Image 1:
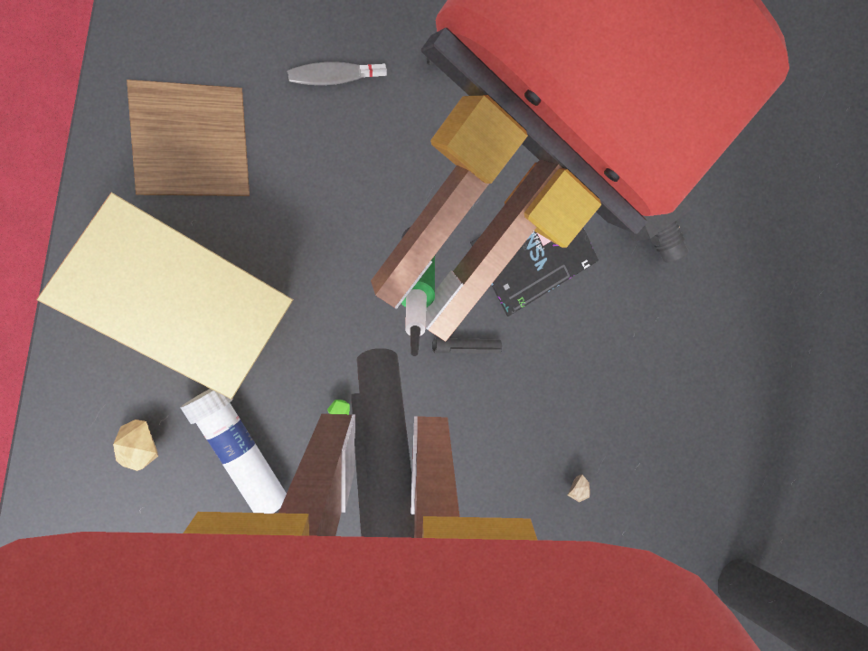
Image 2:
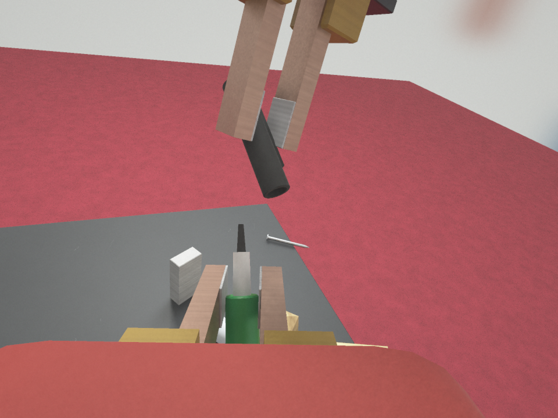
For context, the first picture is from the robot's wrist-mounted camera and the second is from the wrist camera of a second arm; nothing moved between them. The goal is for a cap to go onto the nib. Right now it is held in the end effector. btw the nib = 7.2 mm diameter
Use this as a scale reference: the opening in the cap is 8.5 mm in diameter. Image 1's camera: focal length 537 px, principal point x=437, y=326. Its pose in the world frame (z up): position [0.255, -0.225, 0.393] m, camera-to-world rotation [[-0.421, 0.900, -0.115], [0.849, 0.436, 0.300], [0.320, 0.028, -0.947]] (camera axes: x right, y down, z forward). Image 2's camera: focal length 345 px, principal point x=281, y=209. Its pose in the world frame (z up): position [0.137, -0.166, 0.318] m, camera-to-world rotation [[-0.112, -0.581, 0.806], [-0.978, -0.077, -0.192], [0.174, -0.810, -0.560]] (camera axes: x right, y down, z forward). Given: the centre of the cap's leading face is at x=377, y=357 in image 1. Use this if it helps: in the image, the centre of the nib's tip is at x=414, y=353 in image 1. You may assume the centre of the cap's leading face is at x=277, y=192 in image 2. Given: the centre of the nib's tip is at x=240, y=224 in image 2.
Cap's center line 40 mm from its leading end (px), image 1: x=391, y=503
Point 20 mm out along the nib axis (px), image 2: x=240, y=175
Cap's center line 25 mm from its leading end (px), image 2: x=256, y=139
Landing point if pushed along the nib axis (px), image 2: x=277, y=222
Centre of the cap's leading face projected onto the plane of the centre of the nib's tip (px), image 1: x=380, y=327
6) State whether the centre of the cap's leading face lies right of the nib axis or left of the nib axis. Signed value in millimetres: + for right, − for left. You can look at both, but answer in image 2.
+14.7
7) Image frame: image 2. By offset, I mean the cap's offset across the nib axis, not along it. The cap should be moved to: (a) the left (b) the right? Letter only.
a
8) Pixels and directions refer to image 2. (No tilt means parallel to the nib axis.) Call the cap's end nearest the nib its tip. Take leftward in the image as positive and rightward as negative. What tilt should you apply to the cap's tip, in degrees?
18°
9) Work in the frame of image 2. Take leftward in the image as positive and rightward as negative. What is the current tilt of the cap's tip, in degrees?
-18°
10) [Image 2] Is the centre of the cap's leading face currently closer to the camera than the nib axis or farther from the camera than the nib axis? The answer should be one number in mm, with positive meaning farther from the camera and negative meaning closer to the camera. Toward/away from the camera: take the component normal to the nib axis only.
-2.4
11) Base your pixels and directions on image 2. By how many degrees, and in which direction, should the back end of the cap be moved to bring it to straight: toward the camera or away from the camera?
10°, toward the camera
